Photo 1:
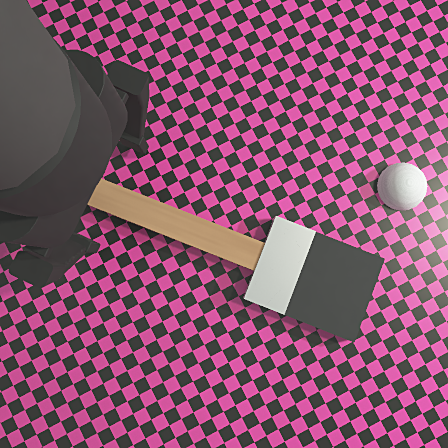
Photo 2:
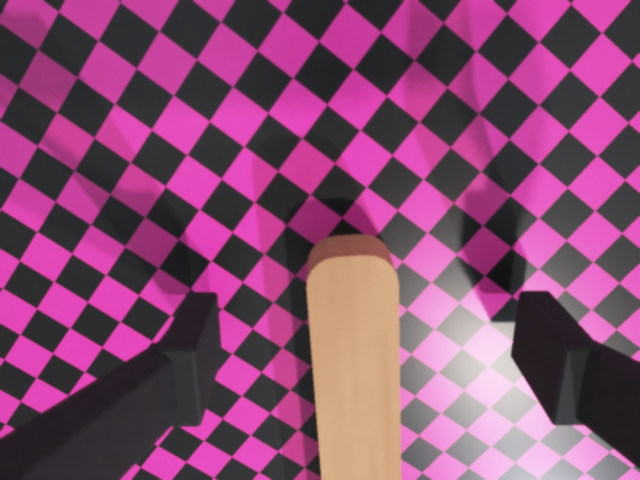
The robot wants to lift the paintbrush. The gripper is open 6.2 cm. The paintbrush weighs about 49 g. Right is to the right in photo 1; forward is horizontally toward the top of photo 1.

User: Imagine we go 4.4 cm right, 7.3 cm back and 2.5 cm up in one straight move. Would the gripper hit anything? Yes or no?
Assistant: No
